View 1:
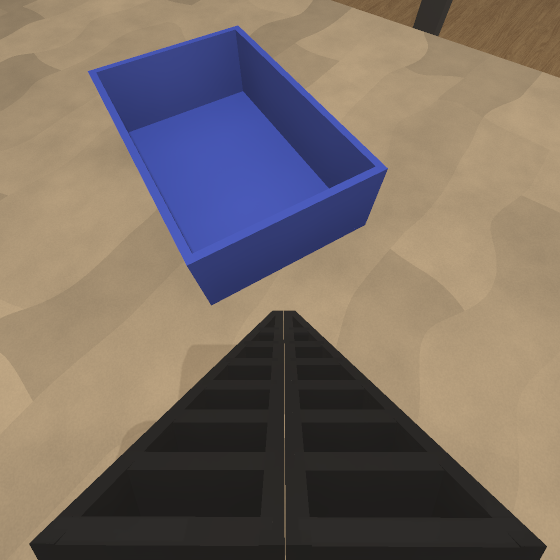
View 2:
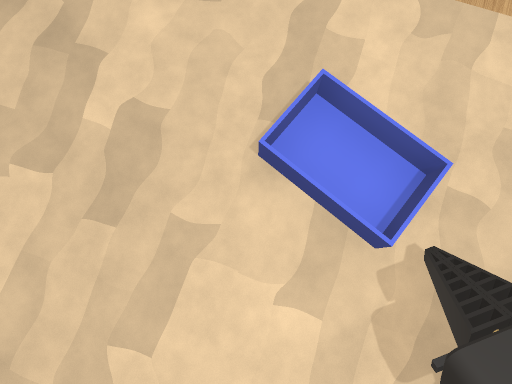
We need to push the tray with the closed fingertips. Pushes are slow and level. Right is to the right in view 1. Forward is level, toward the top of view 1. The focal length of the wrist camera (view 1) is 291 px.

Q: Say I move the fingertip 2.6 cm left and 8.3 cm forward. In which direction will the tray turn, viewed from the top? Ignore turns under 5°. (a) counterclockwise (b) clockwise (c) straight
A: c

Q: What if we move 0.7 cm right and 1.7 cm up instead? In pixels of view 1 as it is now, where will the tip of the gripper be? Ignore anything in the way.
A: (302, 312)
